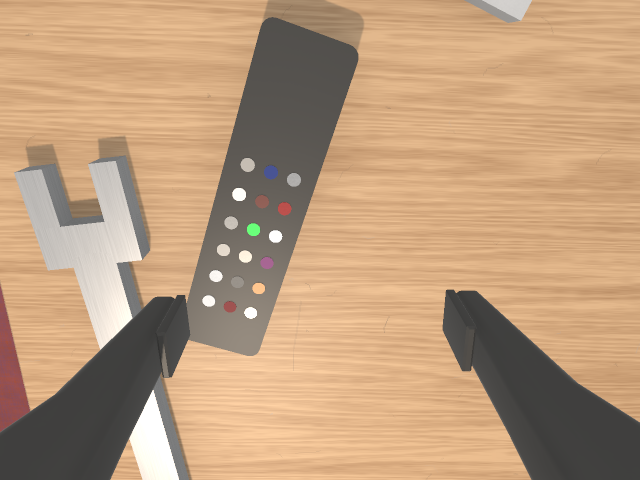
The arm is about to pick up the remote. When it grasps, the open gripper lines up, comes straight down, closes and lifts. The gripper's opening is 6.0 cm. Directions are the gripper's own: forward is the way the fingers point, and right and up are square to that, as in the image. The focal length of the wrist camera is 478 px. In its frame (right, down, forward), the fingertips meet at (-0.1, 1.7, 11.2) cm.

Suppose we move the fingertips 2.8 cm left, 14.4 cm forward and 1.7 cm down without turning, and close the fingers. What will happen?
It's held firmly, and lifts cleanly.

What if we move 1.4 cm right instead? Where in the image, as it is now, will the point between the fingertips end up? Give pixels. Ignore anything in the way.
(377, 310)

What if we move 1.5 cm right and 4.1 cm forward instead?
(362, 246)

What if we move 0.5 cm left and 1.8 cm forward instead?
(296, 279)

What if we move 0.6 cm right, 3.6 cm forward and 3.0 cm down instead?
(334, 338)

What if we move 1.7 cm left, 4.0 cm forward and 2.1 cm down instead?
(265, 307)

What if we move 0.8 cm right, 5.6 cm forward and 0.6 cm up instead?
(337, 213)

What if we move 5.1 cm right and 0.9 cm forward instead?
(519, 290)
